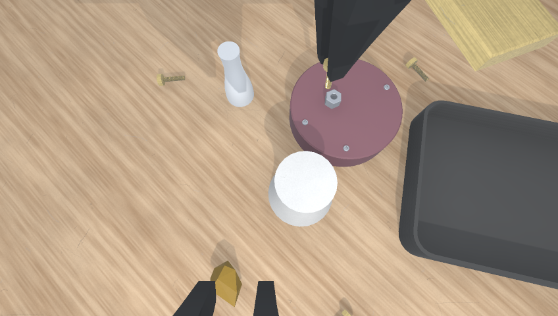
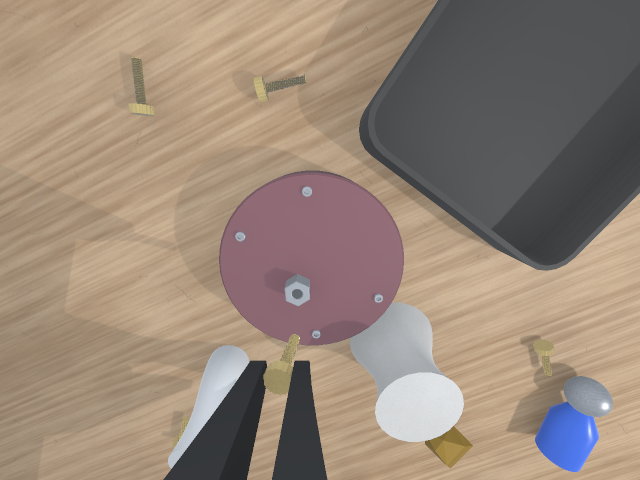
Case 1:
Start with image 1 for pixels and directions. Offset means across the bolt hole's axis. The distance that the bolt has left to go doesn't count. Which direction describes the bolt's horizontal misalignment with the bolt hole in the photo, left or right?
Left
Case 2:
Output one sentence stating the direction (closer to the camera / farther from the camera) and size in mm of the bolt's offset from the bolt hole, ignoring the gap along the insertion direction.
The bolt is 6 mm closer to the camera.
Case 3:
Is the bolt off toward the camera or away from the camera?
toward the camera
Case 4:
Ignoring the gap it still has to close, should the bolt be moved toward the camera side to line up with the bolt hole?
No
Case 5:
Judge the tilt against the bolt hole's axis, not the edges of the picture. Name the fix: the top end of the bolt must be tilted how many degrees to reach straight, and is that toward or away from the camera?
8 degrees toward the camera
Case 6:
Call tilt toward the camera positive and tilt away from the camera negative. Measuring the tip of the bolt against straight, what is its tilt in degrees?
+8°
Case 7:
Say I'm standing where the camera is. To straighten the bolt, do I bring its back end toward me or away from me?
Toward
